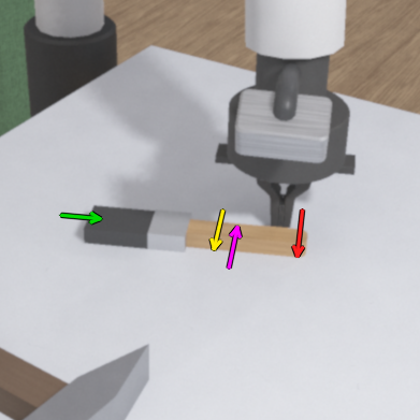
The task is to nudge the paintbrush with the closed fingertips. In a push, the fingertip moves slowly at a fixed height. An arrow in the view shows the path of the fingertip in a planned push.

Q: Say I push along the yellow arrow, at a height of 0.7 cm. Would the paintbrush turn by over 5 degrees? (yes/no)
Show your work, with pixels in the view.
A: The push goes from (222, 210) to (214, 248).
In the view, it goes mostly down.
The center of mass is at (185, 232).
The push's line passes right of the center of mass.
Pushing down, right of the center of mass, turns it clockwise.
Answer: yes
